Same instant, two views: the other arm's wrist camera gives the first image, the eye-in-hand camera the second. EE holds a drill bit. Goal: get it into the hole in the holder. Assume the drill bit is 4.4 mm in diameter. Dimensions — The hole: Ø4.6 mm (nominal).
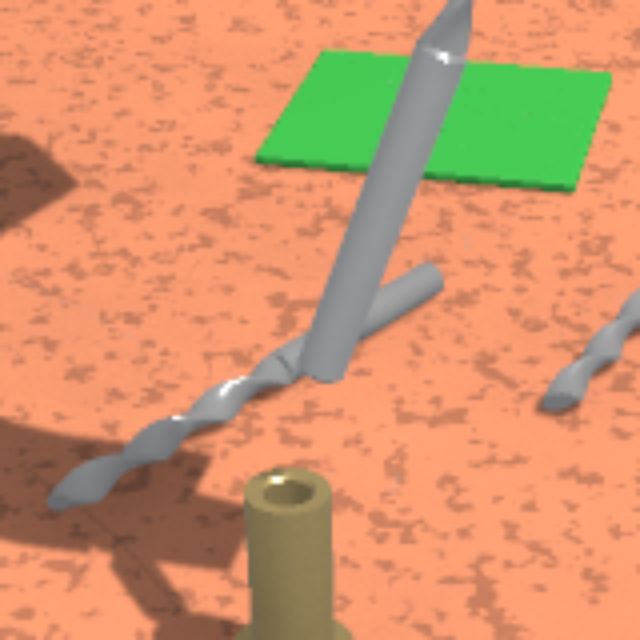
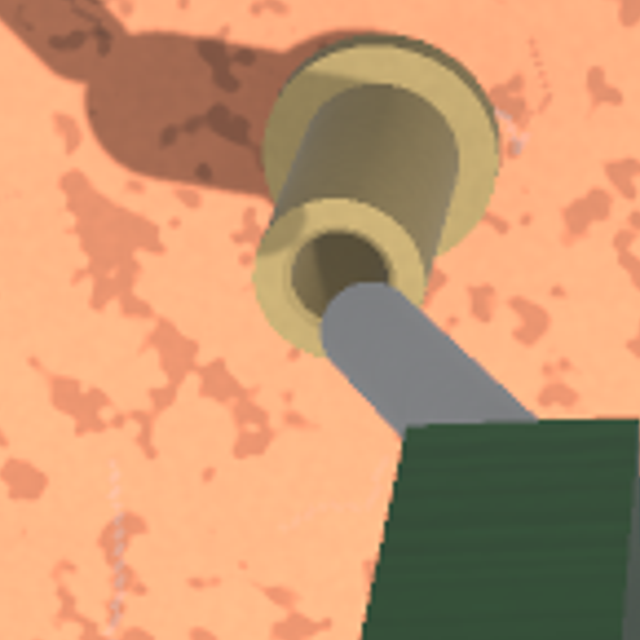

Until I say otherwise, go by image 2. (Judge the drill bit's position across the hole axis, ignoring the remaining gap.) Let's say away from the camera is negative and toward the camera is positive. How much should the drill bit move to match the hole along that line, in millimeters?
-2.8 mm

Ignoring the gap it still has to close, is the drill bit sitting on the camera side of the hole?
Yes

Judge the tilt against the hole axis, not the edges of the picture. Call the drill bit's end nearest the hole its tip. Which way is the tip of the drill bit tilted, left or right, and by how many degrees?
Left, 15.4 degrees

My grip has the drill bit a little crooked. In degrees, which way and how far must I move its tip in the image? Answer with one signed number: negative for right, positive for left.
-15.4°

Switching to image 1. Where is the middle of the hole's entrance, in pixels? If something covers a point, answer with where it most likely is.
(287, 490)

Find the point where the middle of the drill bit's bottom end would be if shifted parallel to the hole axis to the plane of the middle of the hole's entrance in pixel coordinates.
(321, 482)

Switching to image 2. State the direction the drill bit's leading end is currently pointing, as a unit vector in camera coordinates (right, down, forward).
[-0.32, -0.24, 0.92]

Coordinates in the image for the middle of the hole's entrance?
(338, 280)

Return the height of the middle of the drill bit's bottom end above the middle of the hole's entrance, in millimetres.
11.4 mm

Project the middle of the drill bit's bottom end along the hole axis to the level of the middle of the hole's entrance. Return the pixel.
(394, 240)

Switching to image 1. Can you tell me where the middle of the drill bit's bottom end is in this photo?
(319, 372)

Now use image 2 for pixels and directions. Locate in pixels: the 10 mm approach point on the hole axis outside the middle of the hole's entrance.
(311, 359)

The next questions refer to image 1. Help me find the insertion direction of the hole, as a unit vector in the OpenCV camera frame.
[0.00, 0.74, 0.67]

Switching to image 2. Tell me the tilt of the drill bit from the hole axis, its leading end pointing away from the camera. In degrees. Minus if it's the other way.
14.1

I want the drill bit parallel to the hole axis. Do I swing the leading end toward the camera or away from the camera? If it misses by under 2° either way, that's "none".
Toward

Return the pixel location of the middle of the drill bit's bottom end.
(367, 328)

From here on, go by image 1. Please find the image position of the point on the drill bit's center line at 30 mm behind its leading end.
(442, 50)

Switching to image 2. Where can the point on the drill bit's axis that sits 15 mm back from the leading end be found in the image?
(447, 408)

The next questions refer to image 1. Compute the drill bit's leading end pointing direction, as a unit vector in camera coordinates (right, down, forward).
[-0.35, 0.73, 0.59]

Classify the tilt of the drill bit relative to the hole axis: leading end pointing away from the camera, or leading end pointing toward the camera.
Toward

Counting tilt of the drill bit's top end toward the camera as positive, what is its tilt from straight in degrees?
-1.7°
